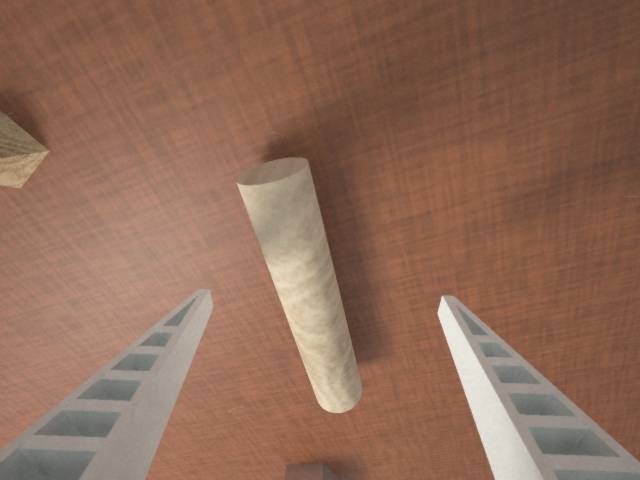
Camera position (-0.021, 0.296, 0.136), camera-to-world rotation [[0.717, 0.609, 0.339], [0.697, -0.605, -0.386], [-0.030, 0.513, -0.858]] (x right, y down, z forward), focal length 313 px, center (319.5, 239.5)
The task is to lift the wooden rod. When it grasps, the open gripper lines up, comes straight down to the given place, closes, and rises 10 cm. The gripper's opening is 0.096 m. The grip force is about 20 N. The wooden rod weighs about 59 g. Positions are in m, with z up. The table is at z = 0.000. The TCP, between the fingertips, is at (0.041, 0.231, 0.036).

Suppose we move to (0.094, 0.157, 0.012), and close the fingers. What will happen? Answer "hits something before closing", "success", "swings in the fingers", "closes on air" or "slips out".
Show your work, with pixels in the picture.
Open fingertips: (227, 380) and (378, 385)
Their height above the table: 0.012 m
Way in: clear.
The fingers overlap it by 0.017 m from their tips.
Width at the pads: 0.030 m
Once gripped, the pads press on it head-on.
Weight: about 59 g
Center of mass: (313, 304), 0.070 m horizontally from the middle of where it's gripped
The pads can hold that.
Answer: success
